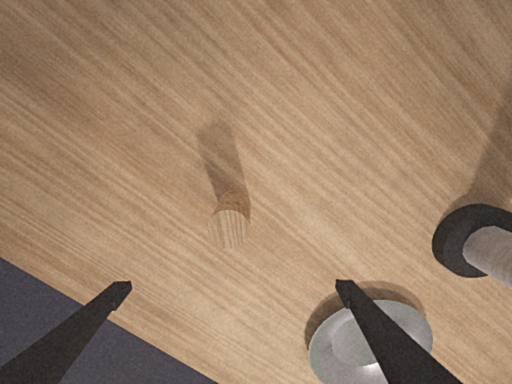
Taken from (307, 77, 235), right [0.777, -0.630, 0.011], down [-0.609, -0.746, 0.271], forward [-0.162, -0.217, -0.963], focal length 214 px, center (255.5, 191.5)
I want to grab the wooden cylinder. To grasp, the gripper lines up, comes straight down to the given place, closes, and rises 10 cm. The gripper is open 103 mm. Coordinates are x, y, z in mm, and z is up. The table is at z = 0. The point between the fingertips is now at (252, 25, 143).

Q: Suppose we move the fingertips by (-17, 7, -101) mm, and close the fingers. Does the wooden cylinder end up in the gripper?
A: Yes.

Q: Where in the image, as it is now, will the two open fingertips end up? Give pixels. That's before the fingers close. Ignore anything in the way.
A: (171, 217) and (278, 217)

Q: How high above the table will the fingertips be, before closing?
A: 42 mm

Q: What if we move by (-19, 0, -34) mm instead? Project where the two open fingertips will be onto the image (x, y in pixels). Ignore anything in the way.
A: (141, 264) and (293, 263)

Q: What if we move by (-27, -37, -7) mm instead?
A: (155, 341) and (327, 339)

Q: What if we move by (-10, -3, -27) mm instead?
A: (149, 266) and (309, 265)

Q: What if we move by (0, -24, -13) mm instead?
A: (174, 295) and (348, 294)

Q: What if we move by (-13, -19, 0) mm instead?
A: (143, 320) and (334, 318)

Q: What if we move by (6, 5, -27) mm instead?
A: (155, 244) and (322, 243)

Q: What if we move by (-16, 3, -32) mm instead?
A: (138, 261) and (294, 260)
